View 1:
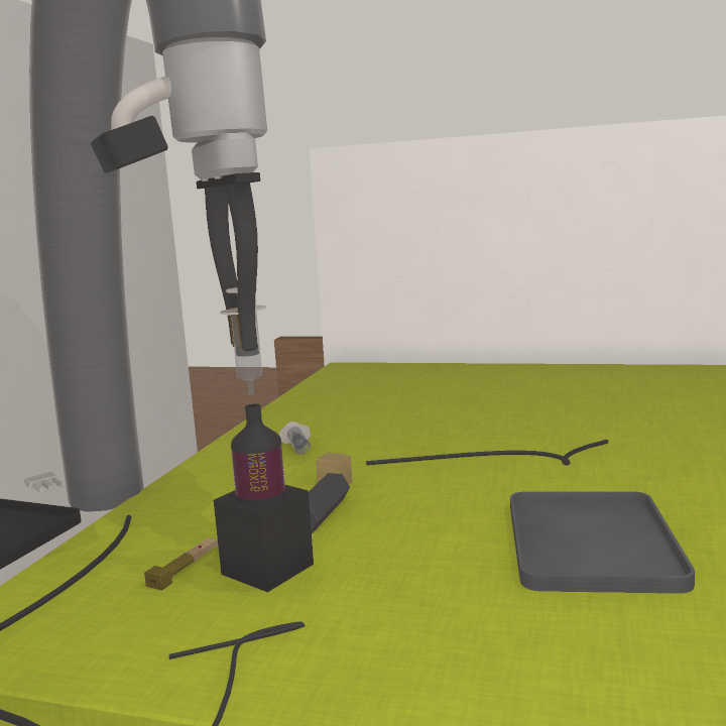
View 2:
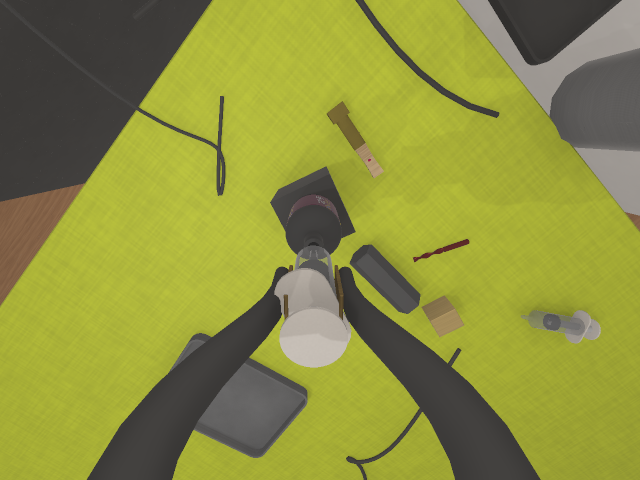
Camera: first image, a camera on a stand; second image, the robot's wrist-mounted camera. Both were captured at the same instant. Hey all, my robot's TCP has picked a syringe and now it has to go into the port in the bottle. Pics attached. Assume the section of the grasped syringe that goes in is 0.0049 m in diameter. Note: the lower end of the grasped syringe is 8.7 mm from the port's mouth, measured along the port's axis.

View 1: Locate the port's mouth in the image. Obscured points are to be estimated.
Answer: [252, 405]
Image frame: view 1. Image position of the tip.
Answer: [251, 395]
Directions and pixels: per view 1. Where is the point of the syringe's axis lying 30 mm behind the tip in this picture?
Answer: [247, 356]
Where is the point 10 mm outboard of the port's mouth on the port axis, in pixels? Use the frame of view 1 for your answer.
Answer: [251, 393]
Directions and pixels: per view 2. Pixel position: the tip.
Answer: [313, 252]
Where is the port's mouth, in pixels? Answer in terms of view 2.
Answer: [313, 247]
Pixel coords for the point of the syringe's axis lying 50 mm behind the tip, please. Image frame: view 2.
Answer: [313, 294]
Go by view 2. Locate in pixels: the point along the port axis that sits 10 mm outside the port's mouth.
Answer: [313, 253]
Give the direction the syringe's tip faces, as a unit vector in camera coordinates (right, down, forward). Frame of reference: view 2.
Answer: [0.00, -0.32, 0.95]
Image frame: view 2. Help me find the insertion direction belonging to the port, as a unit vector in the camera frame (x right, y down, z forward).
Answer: [0.00, -0.32, 0.95]
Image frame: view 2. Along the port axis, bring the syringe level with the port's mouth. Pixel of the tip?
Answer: [313, 247]
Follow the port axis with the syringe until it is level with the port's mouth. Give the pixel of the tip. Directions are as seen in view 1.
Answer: [252, 406]
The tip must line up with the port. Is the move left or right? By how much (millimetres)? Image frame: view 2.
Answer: 0.0 mm
